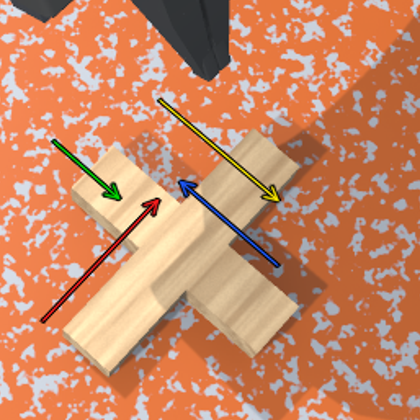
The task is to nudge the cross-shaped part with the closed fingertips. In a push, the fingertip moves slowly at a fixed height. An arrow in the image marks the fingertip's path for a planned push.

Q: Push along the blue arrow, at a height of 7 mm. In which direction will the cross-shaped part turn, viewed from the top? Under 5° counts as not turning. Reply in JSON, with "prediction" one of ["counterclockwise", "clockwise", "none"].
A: {"prediction": "counterclockwise"}
